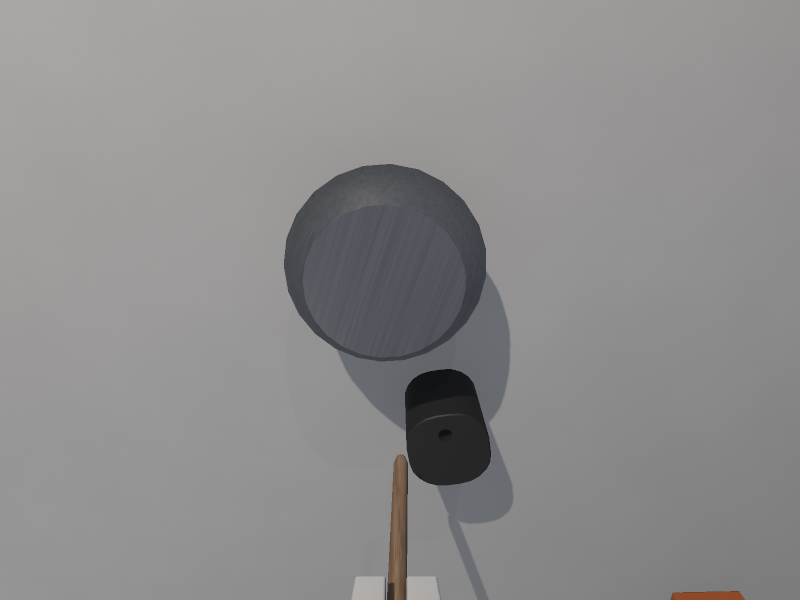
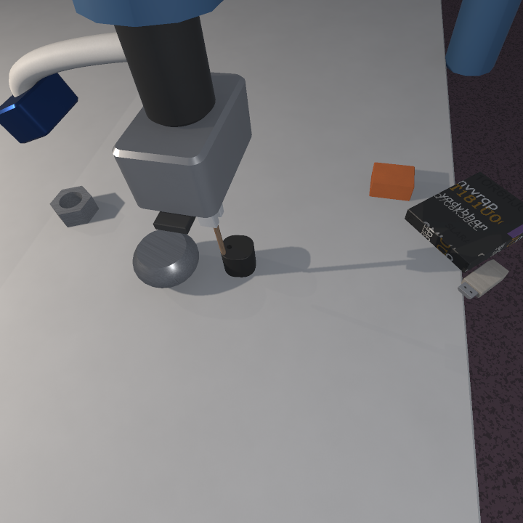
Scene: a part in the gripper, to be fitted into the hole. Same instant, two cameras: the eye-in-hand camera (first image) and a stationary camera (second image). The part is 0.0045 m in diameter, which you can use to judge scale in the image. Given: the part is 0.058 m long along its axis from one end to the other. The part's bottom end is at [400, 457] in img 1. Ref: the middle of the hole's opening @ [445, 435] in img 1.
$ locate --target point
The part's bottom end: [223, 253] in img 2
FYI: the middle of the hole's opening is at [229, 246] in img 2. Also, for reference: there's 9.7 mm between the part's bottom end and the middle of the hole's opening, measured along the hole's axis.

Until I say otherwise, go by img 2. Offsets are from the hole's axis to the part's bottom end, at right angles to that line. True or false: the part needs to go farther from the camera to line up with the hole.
True

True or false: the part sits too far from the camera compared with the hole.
False

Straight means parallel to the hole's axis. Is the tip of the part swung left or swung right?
It's swung right.

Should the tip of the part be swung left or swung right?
It should be swung left.
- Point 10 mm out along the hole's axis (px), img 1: [448, 455]
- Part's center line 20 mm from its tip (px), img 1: [399, 507]
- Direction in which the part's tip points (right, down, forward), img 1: [0.03, -0.36, 0.93]
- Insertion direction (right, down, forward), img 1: [0.00, -0.38, 0.93]
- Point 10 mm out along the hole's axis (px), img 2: [227, 240]
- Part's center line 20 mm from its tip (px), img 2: [219, 239]
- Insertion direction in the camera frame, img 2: [0.06, 0.58, 0.81]
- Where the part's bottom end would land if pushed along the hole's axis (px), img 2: [225, 260]
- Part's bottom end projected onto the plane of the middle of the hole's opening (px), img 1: [400, 437]

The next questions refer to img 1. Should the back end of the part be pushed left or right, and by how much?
Right, 2°

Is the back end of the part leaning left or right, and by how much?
Left, 2°

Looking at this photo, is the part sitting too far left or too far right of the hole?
It's sitting too far left.

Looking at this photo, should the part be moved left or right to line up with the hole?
It should be moved right.
